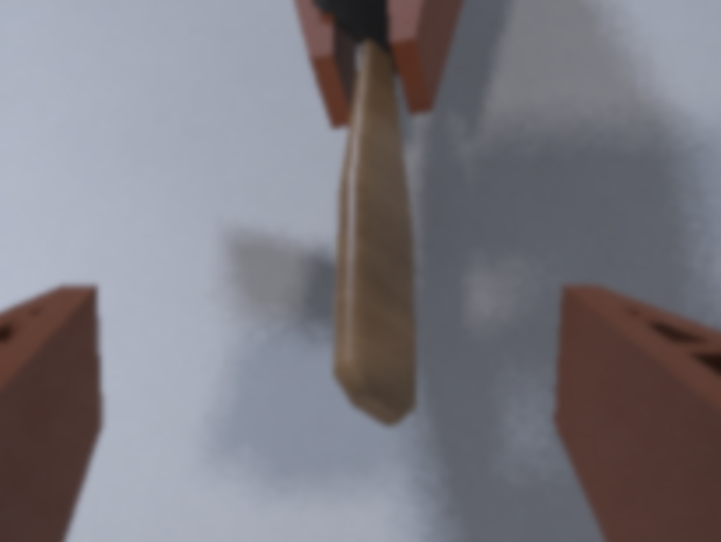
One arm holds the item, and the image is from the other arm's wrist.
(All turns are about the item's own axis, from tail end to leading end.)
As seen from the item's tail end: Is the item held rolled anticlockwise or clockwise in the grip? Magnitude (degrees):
Clockwise, 31 deg
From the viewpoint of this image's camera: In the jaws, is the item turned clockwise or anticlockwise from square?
Anticlockwise
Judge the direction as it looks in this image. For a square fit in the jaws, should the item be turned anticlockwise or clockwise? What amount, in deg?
Clockwise, 31 deg
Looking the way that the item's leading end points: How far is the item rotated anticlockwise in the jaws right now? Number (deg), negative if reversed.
-31
